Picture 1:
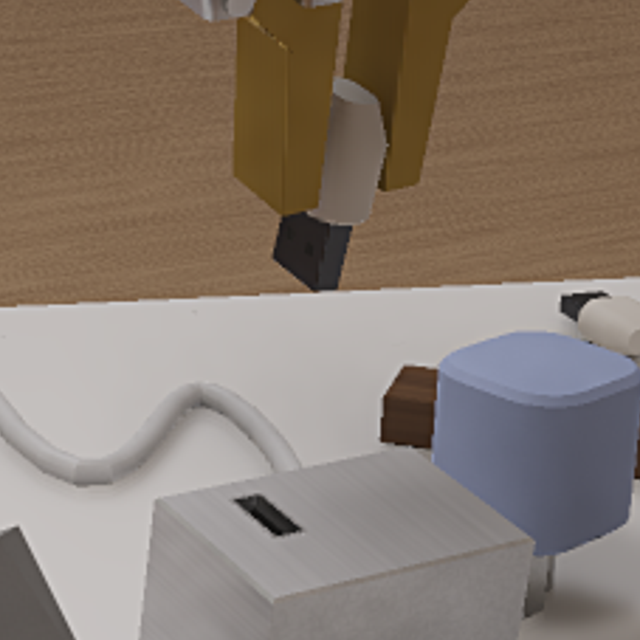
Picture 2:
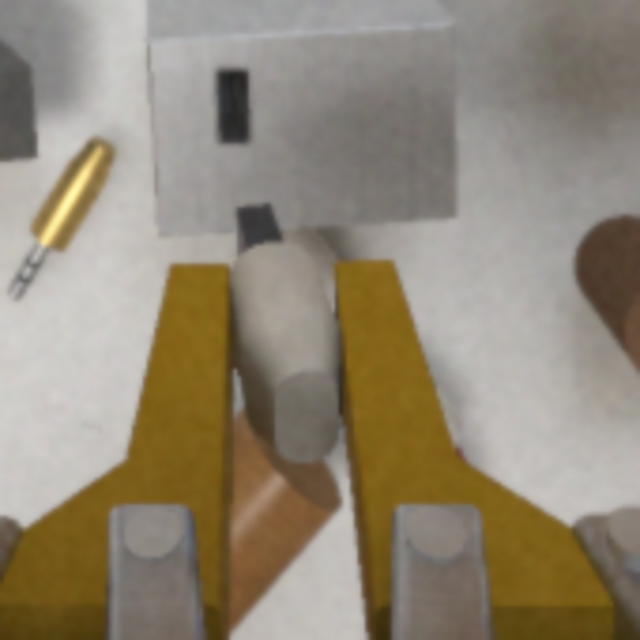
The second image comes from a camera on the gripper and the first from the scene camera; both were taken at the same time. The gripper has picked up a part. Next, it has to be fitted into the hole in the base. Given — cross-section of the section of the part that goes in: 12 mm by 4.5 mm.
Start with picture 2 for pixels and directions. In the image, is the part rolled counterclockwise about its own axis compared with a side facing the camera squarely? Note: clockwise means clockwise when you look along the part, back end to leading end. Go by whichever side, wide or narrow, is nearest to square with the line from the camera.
No
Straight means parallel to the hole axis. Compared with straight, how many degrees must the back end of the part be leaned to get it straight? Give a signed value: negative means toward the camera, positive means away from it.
-3°
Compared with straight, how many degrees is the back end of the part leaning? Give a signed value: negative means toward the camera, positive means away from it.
+3°
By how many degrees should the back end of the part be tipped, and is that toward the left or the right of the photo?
5°, toward the left.
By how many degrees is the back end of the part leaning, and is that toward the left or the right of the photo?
5°, toward the right.
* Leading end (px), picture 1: [303, 275]
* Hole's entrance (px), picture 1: [267, 515]
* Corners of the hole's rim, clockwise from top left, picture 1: [232, 500], [259, 494], [303, 530], [276, 536]
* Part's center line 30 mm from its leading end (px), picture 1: [348, 91]
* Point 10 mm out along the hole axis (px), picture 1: [275, 459]
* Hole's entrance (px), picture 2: [233, 106]
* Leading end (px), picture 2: [254, 247]
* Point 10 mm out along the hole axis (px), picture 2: [237, 131]
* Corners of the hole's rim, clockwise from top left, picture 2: [216, 70], [247, 68], [250, 141], [219, 143]
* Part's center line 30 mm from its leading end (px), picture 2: [306, 416]
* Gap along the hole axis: 42.4 mm
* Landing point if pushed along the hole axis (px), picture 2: [233, 113]
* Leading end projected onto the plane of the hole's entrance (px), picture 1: [271, 518]
